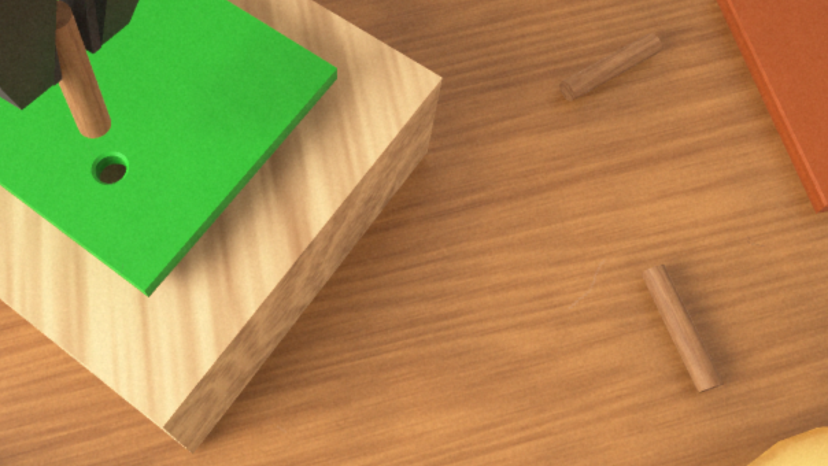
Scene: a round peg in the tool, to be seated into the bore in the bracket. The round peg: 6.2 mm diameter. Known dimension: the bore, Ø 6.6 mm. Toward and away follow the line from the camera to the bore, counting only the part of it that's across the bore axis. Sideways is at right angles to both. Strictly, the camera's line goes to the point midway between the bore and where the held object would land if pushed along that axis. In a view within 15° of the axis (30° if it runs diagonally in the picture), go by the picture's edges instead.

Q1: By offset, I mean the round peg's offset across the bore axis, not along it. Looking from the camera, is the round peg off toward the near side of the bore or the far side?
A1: Near side
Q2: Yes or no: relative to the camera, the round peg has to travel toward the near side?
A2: No
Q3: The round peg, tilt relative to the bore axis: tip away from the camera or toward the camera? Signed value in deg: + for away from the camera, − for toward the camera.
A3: -1
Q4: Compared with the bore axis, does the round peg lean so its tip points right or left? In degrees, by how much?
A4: 4° left
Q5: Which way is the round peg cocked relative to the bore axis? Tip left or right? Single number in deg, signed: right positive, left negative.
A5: -4
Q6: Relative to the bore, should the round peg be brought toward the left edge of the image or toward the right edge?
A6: It should be brought toward the left edge.
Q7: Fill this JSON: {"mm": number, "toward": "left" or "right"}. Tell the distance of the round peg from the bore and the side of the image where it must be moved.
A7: {"mm": 1, "toward": "left"}
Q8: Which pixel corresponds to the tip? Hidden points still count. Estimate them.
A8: (94, 124)
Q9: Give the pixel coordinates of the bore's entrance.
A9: (110, 168)
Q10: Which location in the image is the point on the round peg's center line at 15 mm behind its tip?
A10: (76, 77)
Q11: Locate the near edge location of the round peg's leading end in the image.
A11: (101, 136)
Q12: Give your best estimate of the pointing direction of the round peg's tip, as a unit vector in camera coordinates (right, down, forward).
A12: [-0.03, 0.46, 0.89]
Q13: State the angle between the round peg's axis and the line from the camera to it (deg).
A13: 35
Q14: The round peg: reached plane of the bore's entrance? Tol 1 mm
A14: No
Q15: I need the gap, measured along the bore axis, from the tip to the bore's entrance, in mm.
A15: 20
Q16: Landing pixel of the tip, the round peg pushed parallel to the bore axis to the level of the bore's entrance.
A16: (119, 170)
